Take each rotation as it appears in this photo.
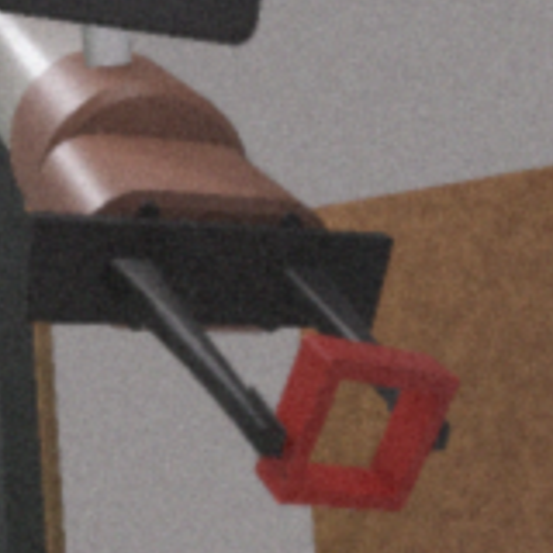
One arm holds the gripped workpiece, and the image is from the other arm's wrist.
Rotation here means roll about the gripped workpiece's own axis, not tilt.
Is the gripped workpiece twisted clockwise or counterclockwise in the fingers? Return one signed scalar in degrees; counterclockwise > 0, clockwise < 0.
-9.5
